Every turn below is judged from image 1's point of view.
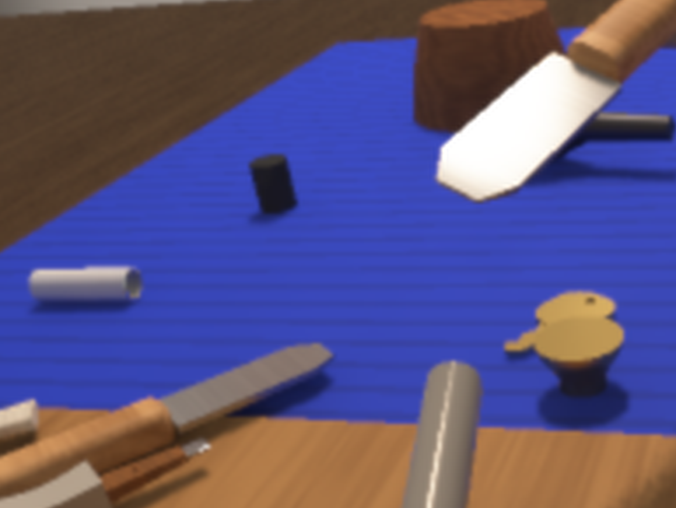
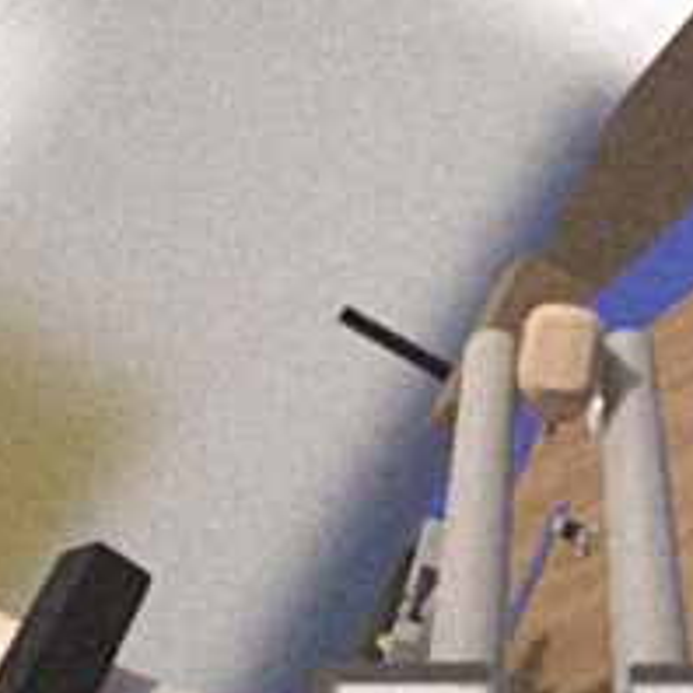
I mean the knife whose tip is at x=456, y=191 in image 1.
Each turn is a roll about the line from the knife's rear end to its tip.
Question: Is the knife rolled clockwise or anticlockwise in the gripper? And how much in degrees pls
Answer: 8° anticlockwise
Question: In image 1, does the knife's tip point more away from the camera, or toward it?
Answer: Toward
